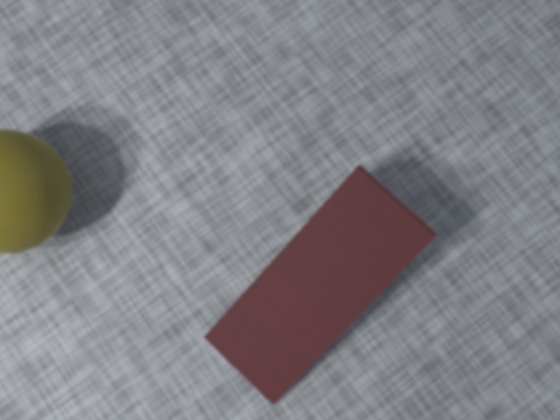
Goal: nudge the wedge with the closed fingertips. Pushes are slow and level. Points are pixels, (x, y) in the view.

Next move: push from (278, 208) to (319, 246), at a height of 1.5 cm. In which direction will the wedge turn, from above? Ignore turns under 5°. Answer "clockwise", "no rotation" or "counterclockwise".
no rotation
